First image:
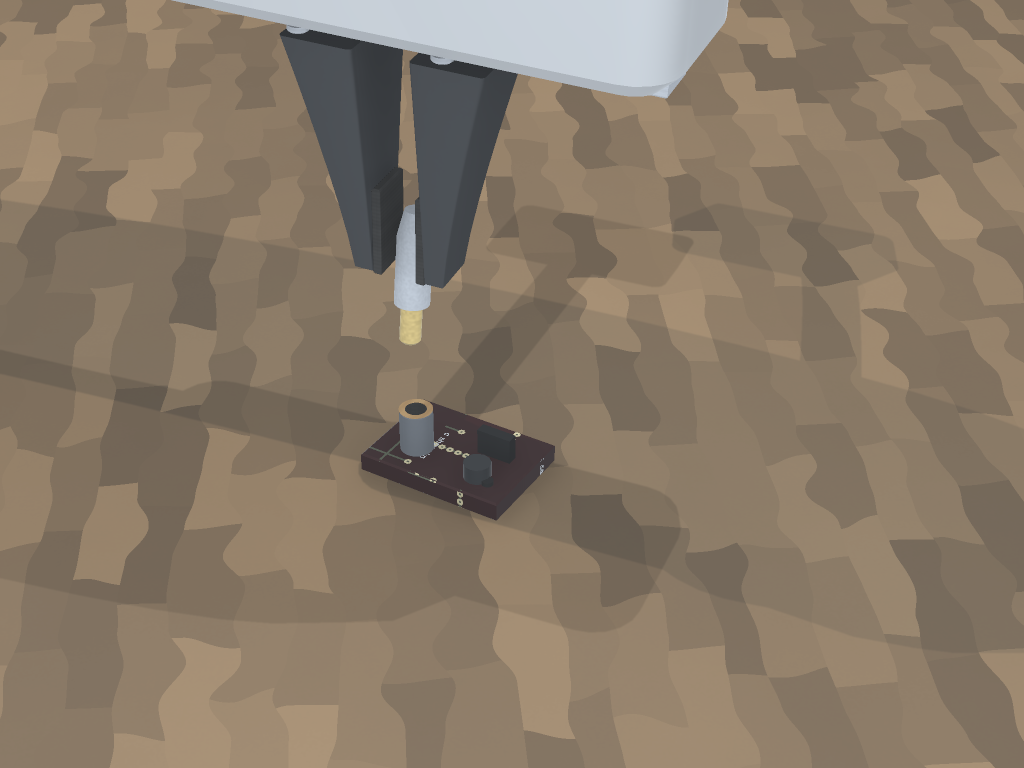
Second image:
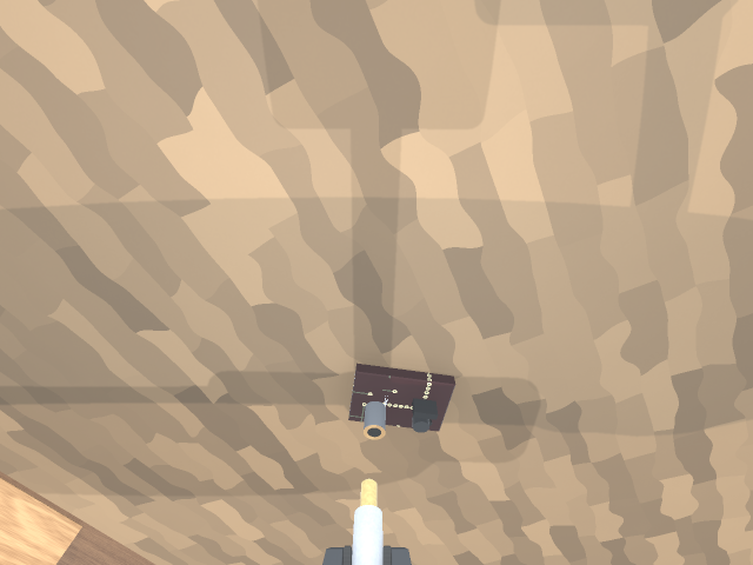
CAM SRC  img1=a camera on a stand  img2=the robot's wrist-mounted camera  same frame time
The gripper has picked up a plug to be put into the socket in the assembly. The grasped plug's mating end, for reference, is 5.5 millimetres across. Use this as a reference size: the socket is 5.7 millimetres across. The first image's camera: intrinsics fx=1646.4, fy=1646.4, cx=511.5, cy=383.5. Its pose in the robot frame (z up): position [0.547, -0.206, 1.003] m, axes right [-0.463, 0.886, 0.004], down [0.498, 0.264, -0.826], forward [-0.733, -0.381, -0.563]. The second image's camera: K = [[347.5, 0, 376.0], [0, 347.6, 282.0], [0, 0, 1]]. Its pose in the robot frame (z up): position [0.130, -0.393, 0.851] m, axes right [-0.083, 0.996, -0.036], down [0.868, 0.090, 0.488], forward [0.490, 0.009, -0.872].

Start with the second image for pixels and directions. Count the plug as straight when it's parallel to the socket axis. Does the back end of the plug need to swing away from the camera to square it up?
Yes

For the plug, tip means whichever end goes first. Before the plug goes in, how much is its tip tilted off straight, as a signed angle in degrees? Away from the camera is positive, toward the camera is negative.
+6°

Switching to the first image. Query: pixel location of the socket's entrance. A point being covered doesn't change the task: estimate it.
[415, 408]

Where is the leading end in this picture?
[410, 341]

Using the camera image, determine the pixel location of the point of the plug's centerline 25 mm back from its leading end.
[414, 251]

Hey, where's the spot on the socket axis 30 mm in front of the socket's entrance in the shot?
[412, 309]

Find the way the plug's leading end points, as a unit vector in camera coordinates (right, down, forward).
[-0.07, 0.87, 0.50]

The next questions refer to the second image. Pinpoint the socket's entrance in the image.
[374, 432]

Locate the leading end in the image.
[369, 482]

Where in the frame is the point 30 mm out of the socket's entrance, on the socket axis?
[370, 511]

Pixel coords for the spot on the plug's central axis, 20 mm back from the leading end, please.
[367, 544]

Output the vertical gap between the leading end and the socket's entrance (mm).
20 mm

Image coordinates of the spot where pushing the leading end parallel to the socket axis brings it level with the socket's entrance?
[371, 432]

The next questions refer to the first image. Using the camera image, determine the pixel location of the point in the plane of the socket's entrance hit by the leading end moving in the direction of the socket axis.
[412, 408]

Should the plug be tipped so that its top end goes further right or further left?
left

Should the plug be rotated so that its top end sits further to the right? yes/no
no
